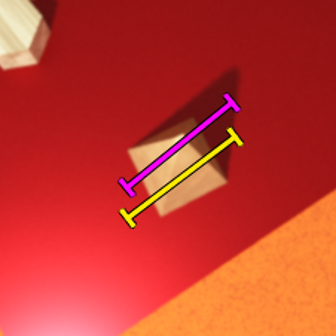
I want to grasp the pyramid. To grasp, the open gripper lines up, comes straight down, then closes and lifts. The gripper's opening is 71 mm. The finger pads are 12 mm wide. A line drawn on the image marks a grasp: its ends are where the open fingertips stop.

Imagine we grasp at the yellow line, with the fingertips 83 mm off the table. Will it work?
No.
